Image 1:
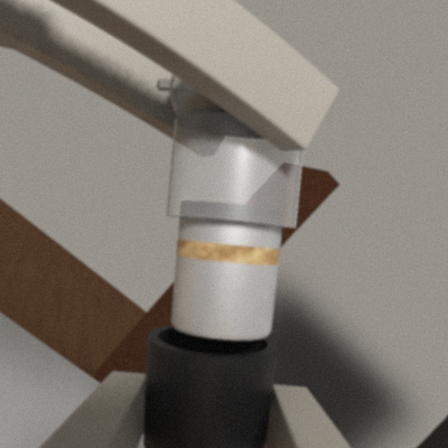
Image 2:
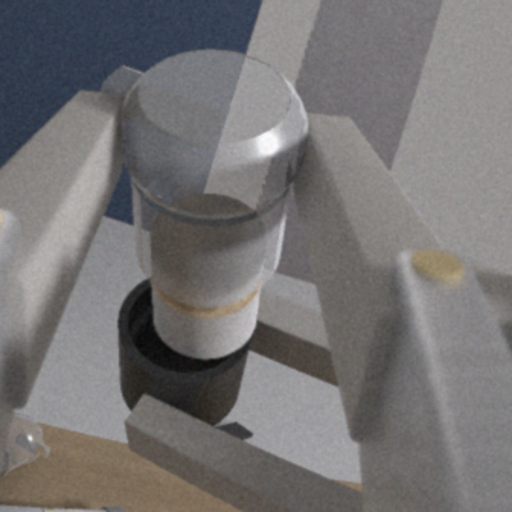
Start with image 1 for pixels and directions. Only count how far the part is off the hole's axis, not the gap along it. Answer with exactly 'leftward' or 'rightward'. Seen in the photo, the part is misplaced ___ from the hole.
rightward
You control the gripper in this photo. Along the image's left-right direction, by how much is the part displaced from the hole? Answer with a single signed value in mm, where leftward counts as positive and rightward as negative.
-1.4 mm
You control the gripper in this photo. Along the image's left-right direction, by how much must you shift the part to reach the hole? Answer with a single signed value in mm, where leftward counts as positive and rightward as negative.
+1.4 mm
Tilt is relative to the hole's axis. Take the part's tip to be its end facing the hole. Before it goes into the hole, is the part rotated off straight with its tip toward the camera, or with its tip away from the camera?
It's rotated with its tip toward the camera.
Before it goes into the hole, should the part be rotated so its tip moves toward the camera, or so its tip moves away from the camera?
It should be rotated so its tip moves away from the camera.
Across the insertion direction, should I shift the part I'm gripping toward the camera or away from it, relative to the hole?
I should shift it away from the camera.
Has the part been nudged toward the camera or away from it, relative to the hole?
Toward it
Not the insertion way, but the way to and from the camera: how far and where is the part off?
3.3 mm too close to the camera
